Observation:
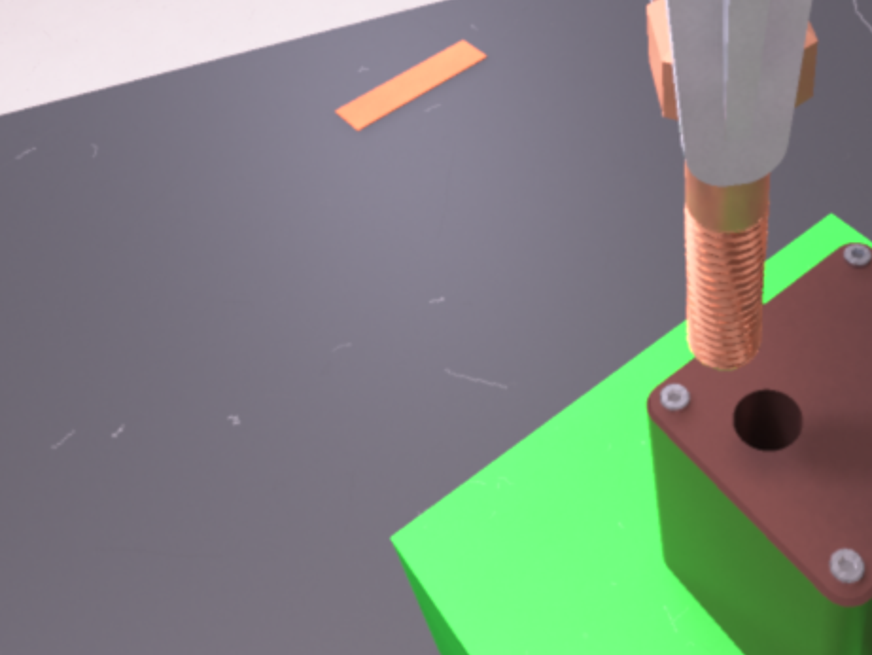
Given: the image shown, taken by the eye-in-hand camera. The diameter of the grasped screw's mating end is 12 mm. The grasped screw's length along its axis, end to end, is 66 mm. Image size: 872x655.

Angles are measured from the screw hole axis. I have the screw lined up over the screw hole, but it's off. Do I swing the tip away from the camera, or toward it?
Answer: Toward the camera.
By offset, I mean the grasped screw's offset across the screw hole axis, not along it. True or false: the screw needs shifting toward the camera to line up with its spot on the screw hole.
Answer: False
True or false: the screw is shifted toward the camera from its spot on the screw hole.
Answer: True
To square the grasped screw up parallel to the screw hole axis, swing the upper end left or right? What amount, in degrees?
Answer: left, 2 degrees
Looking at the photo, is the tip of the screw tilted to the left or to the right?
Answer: To the left.
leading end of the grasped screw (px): [724, 340]
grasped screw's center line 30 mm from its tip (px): [726, 215]
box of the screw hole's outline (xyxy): [732, 389, 802, 451]
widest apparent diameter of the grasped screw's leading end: 71 px
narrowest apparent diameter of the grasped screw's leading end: 60 px
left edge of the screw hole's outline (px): [732, 419]
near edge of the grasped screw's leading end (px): [724, 371]
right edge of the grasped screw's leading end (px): [760, 341]
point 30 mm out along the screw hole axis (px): [769, 316]
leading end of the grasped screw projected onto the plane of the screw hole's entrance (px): [727, 451]
